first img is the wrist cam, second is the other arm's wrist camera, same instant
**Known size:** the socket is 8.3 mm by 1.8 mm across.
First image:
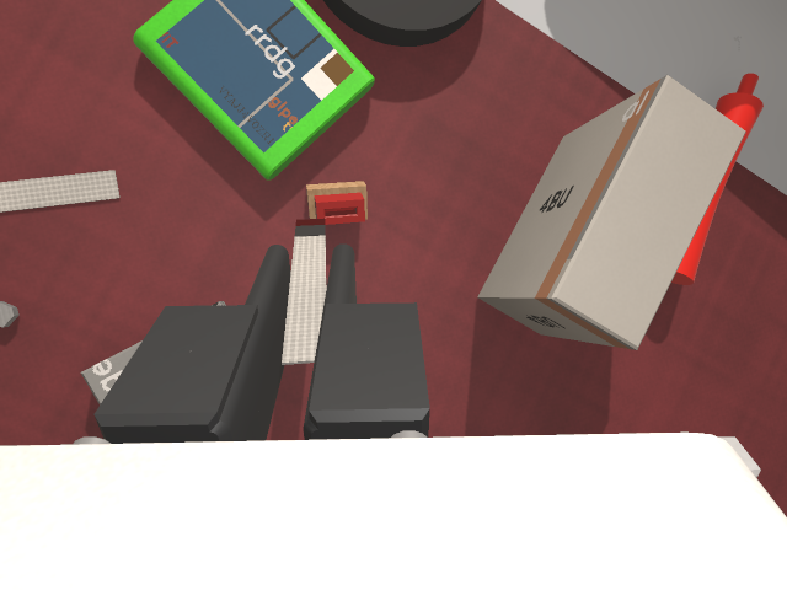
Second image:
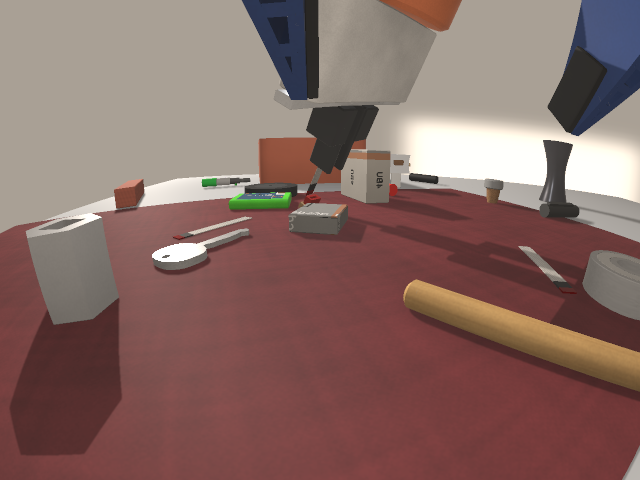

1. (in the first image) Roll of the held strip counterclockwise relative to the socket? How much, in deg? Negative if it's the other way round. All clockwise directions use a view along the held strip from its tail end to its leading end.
0
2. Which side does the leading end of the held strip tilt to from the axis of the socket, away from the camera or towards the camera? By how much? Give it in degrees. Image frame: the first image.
Towards, 2°
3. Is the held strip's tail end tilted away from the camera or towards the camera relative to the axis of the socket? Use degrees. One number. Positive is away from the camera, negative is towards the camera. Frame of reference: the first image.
2
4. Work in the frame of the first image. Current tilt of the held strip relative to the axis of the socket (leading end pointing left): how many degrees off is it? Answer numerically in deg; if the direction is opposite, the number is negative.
-6
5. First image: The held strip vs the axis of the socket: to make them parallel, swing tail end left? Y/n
No
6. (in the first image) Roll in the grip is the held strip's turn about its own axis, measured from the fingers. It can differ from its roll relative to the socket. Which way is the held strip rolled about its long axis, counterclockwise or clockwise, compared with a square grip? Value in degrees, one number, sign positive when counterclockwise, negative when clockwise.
0
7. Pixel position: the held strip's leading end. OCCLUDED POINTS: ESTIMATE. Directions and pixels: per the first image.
(310, 220)
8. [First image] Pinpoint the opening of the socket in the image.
(341, 212)
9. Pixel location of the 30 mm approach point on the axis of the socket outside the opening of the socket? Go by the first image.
(358, 256)
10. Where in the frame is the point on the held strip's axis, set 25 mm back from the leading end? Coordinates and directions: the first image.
(308, 266)
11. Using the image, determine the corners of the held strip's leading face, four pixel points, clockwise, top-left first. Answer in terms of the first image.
(296, 219), (325, 218), (325, 221), (296, 222)
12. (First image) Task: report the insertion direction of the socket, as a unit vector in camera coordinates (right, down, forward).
[-0.21, -0.45, 0.87]
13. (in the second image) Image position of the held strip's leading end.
(309, 194)
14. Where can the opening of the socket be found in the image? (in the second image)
(313, 197)
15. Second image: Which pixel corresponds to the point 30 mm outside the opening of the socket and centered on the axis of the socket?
(328, 163)
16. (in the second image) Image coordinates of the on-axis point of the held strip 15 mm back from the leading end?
(316, 178)
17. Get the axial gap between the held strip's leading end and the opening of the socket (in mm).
4 mm
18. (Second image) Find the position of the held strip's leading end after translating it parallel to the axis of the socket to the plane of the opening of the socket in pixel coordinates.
(307, 198)
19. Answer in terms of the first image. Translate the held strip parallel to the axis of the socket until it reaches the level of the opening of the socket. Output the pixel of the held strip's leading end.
(309, 215)
